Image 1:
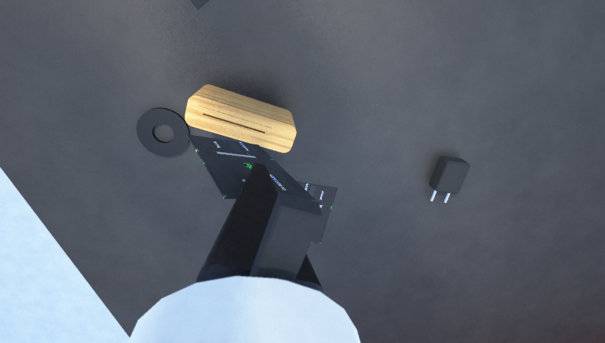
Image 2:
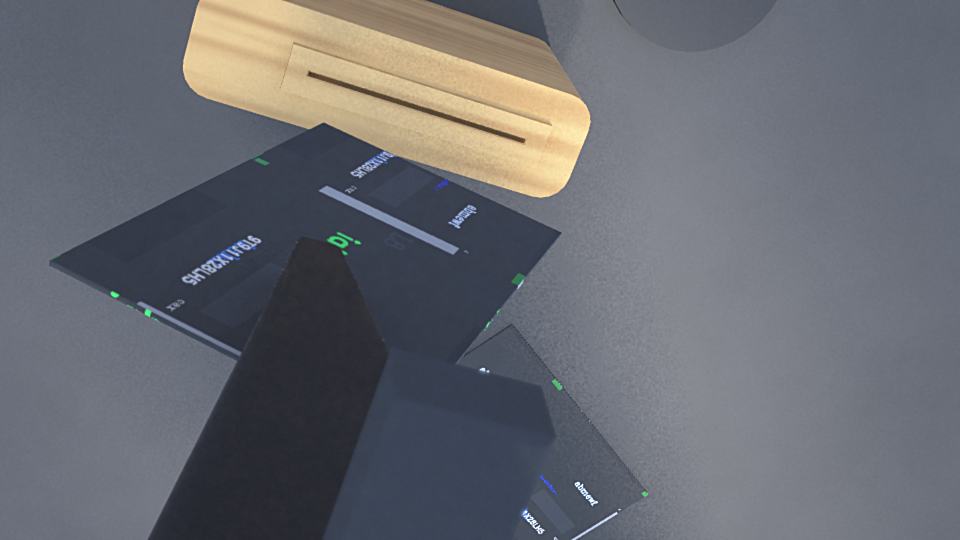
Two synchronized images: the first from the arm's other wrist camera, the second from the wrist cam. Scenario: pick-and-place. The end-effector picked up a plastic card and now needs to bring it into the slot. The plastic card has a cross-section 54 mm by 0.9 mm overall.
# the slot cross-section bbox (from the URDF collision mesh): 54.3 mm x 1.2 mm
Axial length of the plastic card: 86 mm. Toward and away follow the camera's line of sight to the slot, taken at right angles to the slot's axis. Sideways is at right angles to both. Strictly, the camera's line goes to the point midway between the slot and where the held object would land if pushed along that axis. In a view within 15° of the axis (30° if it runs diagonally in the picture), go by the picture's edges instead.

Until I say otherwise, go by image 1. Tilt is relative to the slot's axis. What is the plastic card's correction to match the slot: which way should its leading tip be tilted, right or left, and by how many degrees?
Right, 23 degrees
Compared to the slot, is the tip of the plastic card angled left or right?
Left.
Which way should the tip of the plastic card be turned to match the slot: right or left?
Right
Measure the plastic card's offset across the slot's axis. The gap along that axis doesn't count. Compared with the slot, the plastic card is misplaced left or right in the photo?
Left
